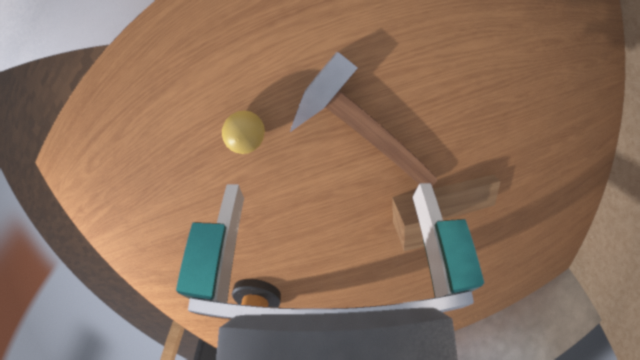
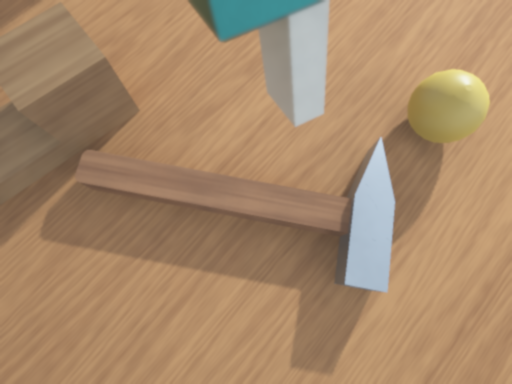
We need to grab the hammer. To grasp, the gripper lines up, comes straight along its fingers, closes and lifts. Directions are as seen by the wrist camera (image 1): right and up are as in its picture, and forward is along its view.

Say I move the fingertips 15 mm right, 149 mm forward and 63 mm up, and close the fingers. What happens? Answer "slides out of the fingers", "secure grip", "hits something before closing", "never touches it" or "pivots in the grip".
hits something before closing

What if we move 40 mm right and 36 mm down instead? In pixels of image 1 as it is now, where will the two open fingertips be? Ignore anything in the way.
[321, 261] and [472, 248]

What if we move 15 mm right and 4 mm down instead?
[269, 199] and [440, 197]
